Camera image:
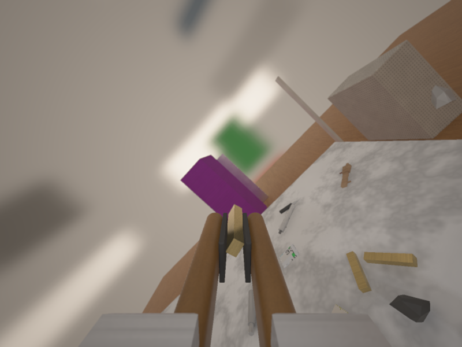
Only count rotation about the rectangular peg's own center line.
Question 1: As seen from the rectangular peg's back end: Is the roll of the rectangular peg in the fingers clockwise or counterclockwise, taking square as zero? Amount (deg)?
29° clockwise
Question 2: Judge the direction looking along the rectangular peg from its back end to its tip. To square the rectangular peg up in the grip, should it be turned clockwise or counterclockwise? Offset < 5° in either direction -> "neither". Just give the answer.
counterclockwise
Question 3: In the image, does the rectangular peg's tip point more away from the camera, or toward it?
away
